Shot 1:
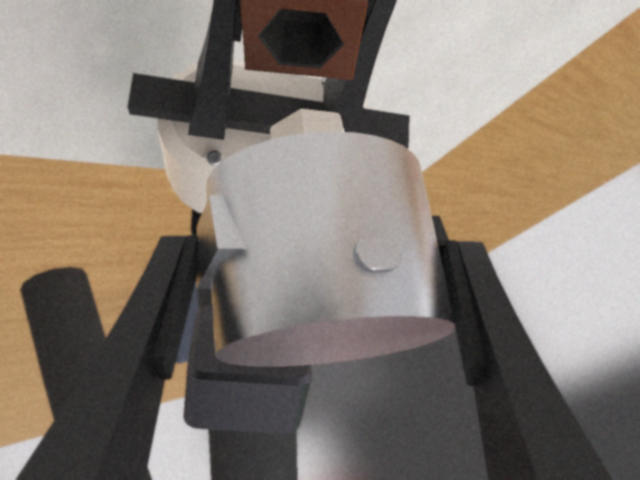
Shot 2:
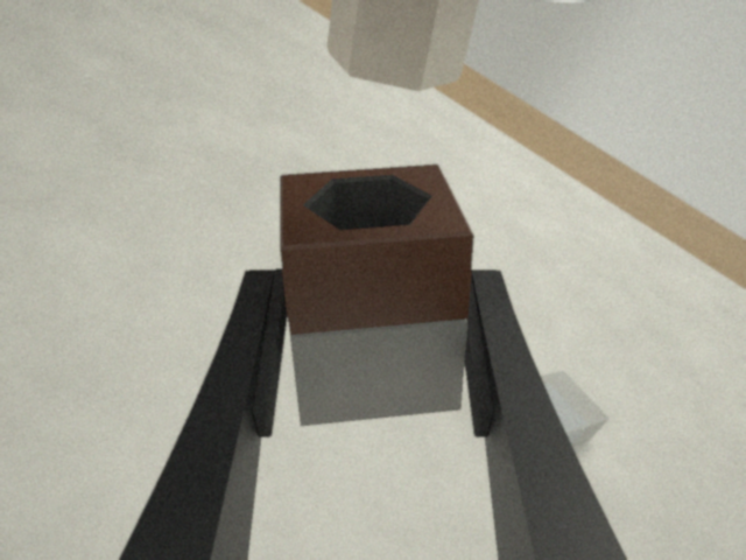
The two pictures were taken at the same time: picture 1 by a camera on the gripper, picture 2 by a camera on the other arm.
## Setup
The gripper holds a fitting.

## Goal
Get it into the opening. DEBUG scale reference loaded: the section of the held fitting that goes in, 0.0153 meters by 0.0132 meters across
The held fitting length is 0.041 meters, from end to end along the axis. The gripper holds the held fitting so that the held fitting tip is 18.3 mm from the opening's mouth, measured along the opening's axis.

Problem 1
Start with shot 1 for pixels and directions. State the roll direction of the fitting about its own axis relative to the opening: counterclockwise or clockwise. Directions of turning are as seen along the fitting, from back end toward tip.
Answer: clockwise
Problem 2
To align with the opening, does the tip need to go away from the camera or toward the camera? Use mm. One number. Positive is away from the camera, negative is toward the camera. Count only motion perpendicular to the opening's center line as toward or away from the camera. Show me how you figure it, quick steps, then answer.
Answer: Shot 1: tip at (308, 130), opening at (301, 40)
Shot 2: tip at (392, 67), opening at (368, 200)
Let g be the gap along the axis, d the offset away from shot 1's camera, and s the offset to the right in shot 1
s ≈ 2.7 mm
In shot 1 it looks 15.9 mm out along the axis: 0.72 g + 0.7 d - 0.01 s = 15.9
In shot 2 it looks 14.6 mm out along the axis: 0.89 g - 0.45 d + 0.05 s = 14.6
Solving: g = 18.3 mm, d = 4.0 mm
So: -4.0
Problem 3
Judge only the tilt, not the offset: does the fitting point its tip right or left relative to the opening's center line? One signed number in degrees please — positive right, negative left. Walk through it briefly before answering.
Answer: Tip at (308, 130)
30 mm back along its center line: (328, 279)
If it were straight, that would be at (297, 277)
The difference has a component of 31.4 px right
At about 5.88 px/mm, that's 31.4 / 5.88 = 5.3 mm
Its back end leans asin(5.3 / 30) = 10° that way, so its tip points left
So: -10
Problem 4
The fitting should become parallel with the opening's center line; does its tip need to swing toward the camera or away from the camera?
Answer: away
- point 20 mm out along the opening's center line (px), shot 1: (294, 123)
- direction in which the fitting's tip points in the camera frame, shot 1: [-0.12, -0.92, 0.36]
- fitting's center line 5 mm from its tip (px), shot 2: (400, 21)
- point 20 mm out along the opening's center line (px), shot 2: (364, 43)
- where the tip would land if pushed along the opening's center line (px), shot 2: (392, 213)
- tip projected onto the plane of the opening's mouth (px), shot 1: (313, 56)
